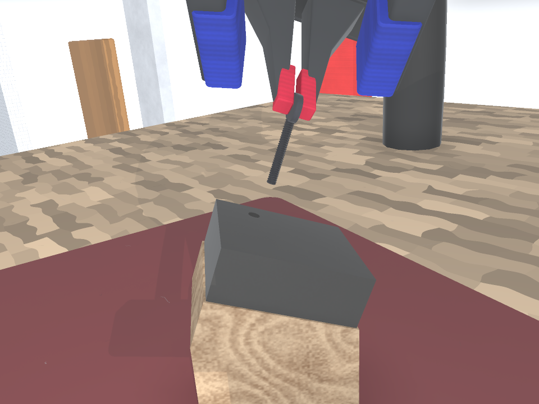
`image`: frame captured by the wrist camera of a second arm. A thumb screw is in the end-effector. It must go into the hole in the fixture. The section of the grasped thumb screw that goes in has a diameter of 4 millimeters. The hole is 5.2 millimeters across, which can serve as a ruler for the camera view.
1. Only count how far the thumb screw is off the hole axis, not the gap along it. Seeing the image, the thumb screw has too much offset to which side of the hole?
The right
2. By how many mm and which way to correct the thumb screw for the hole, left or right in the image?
2.9 mm left
